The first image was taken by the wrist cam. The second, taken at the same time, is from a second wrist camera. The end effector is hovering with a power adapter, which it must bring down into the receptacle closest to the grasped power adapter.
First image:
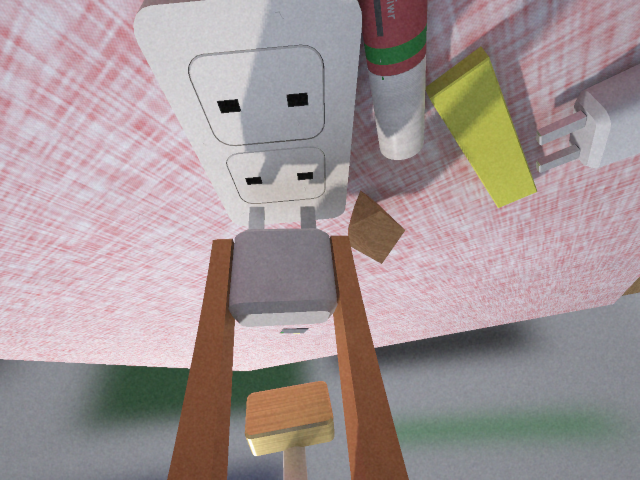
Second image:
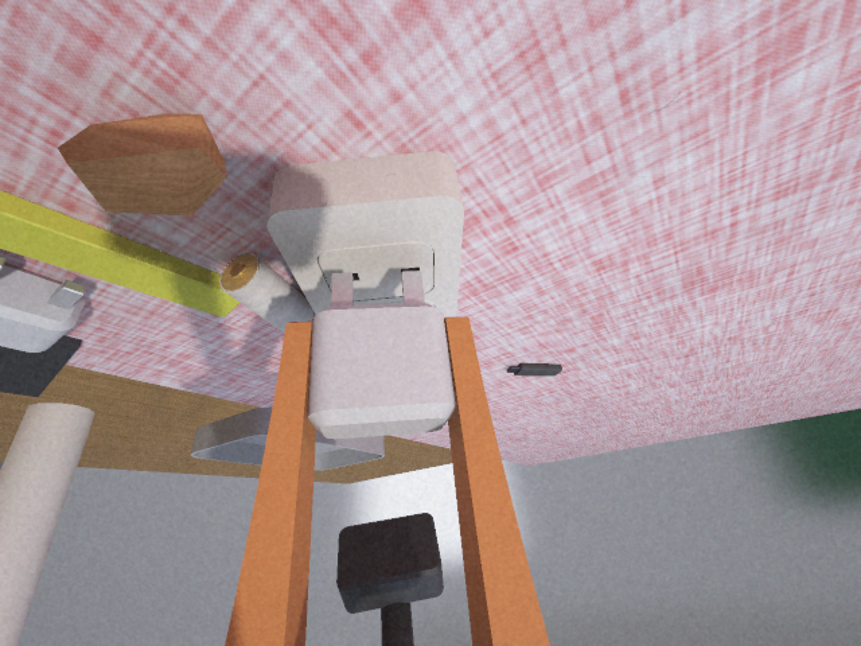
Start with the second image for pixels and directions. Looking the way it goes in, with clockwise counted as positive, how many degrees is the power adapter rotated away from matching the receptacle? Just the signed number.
+7
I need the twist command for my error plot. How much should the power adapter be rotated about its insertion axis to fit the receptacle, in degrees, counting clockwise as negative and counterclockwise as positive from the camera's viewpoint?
7°
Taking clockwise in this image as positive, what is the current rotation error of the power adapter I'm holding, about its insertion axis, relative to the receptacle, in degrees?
+7°
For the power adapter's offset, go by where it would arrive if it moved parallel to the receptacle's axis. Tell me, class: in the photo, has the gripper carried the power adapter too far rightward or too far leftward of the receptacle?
It has carried it too far leftward.
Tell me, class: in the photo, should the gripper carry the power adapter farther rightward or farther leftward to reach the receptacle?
It should carry it farther rightward.
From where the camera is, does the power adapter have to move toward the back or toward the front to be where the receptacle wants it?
back
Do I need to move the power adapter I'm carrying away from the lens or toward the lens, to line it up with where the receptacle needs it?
I need to move it away from the lens.
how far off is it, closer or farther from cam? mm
closer, 11 mm
